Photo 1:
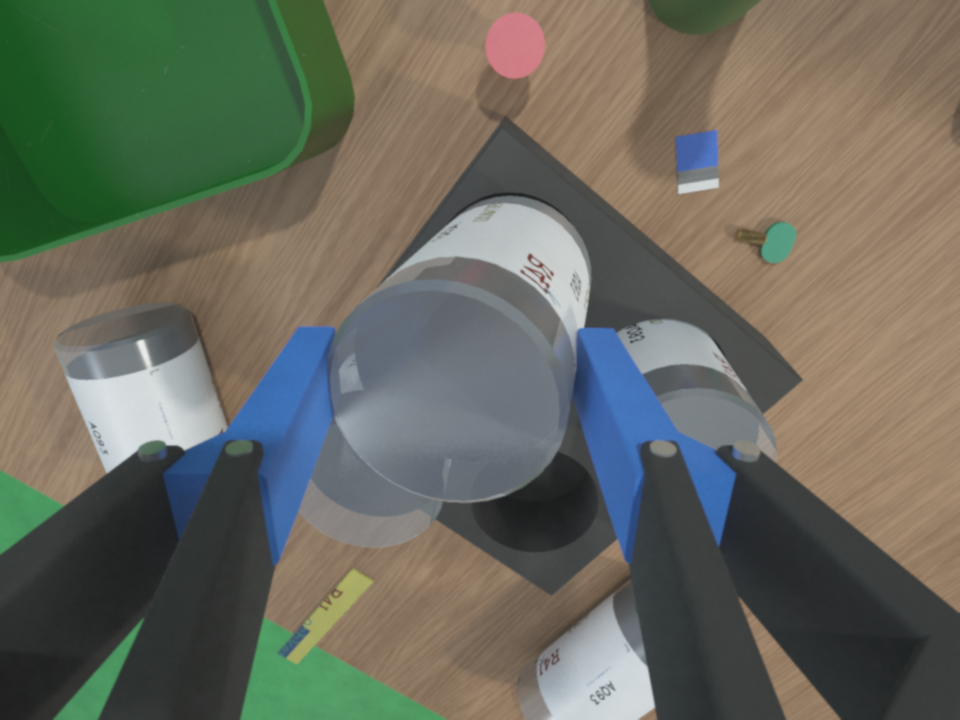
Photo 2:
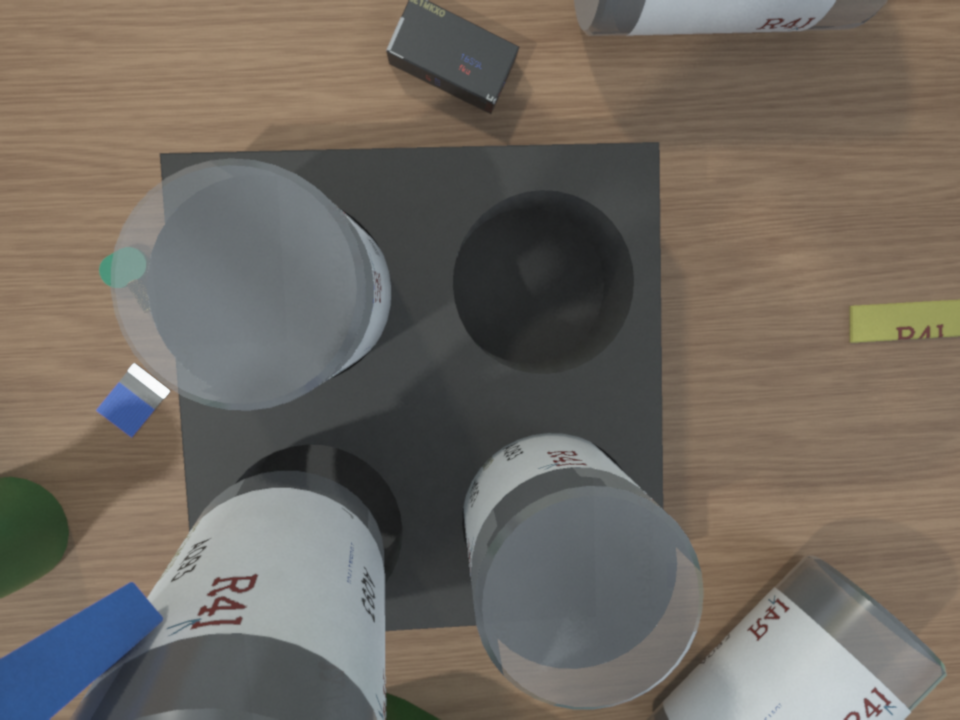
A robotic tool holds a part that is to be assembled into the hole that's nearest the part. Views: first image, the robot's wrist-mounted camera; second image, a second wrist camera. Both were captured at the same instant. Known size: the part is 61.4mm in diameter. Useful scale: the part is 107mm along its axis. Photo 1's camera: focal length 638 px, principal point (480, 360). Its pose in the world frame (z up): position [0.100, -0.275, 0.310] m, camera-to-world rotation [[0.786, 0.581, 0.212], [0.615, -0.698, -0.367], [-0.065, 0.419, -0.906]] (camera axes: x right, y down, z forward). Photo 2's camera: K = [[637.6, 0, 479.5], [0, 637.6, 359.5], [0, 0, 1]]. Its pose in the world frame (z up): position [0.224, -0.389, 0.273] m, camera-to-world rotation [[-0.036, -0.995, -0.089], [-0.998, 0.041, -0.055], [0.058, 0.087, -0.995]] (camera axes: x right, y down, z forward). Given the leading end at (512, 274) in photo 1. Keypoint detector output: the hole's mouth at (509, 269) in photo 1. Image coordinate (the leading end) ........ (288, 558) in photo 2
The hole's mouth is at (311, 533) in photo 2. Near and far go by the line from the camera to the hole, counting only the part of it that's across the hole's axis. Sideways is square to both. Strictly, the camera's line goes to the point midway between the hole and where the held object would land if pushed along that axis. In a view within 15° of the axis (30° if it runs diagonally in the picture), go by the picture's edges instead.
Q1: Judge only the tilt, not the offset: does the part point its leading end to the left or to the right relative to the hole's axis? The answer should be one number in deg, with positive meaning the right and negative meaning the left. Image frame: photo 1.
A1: 8
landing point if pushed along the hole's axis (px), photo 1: (512, 261)
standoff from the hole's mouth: 19.1 mm
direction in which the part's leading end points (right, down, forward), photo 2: [-0.15, -0.19, 0.97]
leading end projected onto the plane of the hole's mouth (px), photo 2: (301, 536)
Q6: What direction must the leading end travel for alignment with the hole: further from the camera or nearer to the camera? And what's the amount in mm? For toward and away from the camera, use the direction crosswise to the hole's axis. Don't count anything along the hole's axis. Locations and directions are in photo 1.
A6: 3.7 mm further
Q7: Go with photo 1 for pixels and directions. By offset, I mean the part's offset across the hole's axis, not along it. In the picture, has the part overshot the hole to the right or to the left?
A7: It has overshot to the right.
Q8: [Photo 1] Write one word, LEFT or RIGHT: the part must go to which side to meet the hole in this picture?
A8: LEFT
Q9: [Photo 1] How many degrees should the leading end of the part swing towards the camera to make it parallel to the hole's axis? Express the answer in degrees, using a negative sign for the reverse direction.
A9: 0
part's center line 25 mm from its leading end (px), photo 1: (500, 295)
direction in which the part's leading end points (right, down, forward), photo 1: [0.21, -0.41, 0.89]
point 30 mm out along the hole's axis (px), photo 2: (292, 568)
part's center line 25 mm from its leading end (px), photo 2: (275, 601)
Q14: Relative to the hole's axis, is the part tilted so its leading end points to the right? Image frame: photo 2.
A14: no
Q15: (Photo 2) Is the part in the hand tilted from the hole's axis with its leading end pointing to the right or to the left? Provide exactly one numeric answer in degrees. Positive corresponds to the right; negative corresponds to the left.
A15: -8
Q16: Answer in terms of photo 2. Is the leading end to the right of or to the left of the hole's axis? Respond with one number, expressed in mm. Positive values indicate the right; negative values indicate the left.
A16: -2.6
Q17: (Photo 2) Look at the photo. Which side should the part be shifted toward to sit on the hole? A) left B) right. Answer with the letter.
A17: B
